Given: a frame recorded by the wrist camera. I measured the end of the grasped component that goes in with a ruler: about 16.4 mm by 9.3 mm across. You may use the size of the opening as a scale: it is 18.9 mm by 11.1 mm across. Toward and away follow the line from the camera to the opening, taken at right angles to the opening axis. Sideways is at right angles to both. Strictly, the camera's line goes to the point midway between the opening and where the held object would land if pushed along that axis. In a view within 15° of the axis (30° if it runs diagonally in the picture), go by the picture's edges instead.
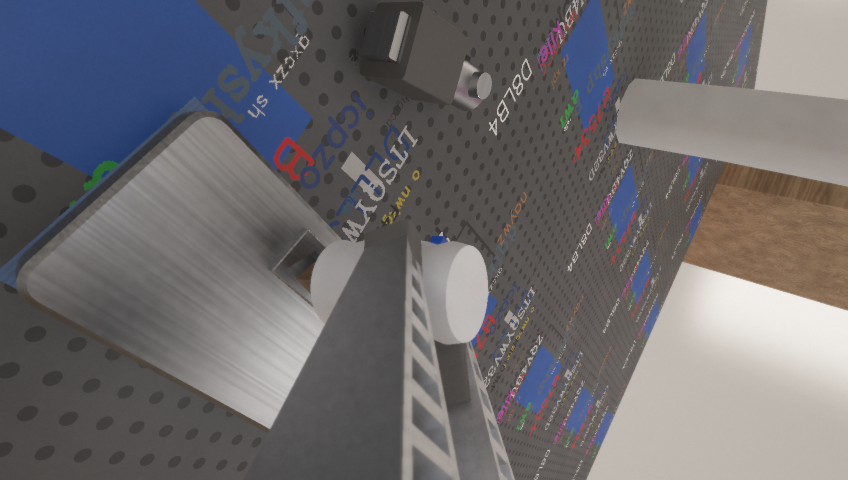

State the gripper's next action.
Tilt the grasped component's rear end 16° down in the image and 11° closer to the camera, pivoting on its leading end. Move the grasped component 2.9 mm up in the image and 0.7 mm farther from the camera. Then slide it straight in.
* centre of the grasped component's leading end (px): (315, 281)
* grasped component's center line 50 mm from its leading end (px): (441, 291)
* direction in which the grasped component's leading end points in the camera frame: [-0.86, 0.00, 0.52]
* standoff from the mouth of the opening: 3.8 mm
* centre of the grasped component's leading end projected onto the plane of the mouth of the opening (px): (309, 279)
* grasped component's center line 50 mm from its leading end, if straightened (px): (407, 328)
